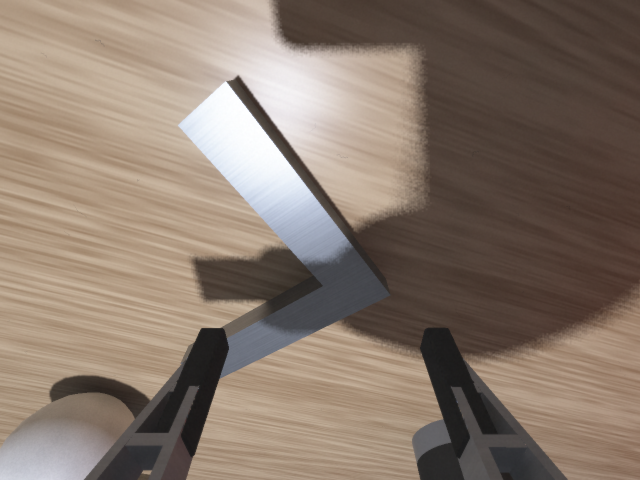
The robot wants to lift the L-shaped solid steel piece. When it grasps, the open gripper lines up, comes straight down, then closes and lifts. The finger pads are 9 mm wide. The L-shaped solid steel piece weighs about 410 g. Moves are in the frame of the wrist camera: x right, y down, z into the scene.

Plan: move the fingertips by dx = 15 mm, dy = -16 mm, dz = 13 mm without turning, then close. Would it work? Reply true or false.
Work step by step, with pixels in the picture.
Open fingertips: [272, 288] and [446, 288]
Their height above the table: 20 mm
Way in: clear.
Between the pads: nothing. They close 8 mm short of it.
Answer: false

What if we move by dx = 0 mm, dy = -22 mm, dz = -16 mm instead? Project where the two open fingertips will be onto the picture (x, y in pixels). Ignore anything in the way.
[212, 285] and [438, 285]
